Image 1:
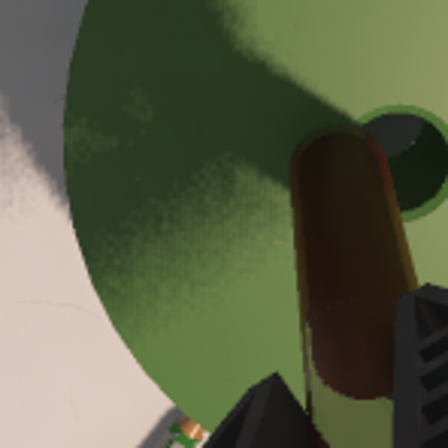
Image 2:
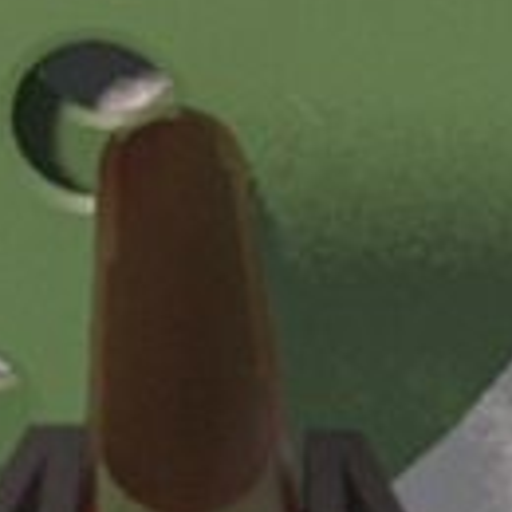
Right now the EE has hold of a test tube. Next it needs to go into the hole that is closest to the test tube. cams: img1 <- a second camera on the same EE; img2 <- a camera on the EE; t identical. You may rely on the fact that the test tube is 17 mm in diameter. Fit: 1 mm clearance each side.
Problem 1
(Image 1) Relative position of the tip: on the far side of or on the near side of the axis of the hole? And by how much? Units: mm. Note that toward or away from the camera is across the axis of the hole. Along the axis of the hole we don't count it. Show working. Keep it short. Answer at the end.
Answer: Image 1: tip at x=337, y=167, hole at x=397, y=165
Image 2: tip at x=171, y=171, hole at x=94, y=122
Let g be the gap along the axis, d the offset away from image 1's camera, and s the offset to the right in image 1
s ≈ -9.9 mm
In image 1 it looks -3.3 mm out along the axis: 0.38 g + 0.92 d + 0.06 s = -3.3
In image 2 it looks 4.1 mm out along the axis: 0.36 g - 0.93 d - 0.09 s = 4.1
Solving: g = 0.6 mm, d = -3.2 mm
Final answer: 3.2 mm to the near side

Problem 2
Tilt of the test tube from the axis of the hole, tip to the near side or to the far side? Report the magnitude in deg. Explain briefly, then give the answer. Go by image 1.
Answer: If it were straight, the test tube would be seen about 21° from end-on
It's seen about 23° from end-on
Its tail end leans 23 - 21 = 2° to the far side, so its tip points to the near side
Final answer: 2° to the near side

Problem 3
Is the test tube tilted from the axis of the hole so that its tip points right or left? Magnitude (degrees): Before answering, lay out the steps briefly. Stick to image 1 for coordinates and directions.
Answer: Tip at x=337, y=167
50 mm back along its center line: x=360, y=308
If it were straight, that would be at x=371, y=296
The difference has a component of 13.7 px left
At about 7.31 px/mm, that's 13.7 / 7.31 = 1.9 mm
Its tail end leans asin(1.9 / 50) = 2° that way, so its tip points right
Final answer: 2° right

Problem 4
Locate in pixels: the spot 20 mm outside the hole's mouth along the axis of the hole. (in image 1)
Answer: x=414, y=209

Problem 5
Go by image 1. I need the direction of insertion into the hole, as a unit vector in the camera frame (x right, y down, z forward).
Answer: [-0.12, -0.49, 0.86]

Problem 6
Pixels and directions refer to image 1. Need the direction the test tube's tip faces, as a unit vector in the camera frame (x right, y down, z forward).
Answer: [-0.09, -0.52, 0.85]

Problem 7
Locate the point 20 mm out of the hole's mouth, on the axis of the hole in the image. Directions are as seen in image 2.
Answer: x=82, y=191

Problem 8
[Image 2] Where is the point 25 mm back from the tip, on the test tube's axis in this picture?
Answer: x=176, y=261

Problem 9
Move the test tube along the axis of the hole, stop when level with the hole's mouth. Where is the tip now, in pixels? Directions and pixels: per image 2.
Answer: x=171, y=170

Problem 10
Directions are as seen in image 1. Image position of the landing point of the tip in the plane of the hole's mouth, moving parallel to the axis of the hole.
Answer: x=337, y=166

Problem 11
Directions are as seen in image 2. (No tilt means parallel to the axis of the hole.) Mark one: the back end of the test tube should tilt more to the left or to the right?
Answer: left
